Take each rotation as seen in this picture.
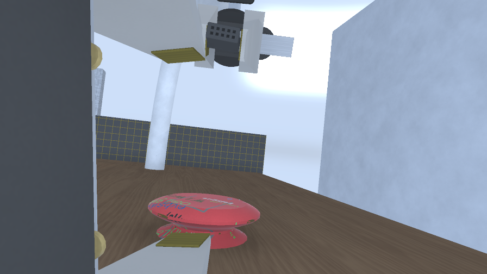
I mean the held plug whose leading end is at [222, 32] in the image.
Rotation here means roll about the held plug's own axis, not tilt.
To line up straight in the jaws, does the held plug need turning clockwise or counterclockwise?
counterclockwise
